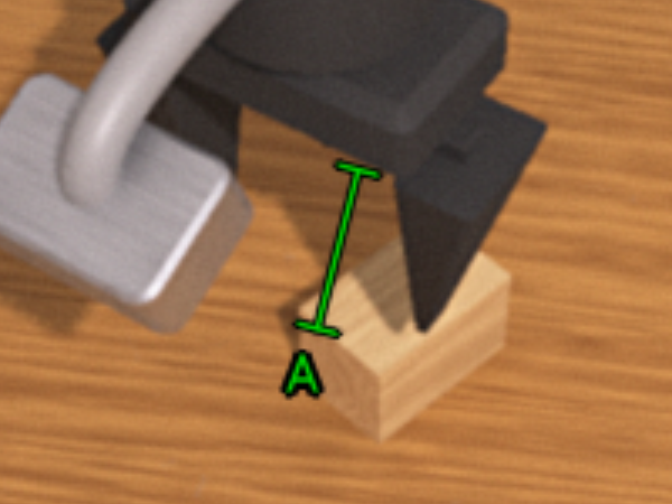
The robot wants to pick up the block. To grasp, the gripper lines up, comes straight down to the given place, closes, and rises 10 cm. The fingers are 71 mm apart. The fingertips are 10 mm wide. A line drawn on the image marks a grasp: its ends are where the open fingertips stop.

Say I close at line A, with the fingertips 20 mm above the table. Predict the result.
A finger hits the block on the way in.
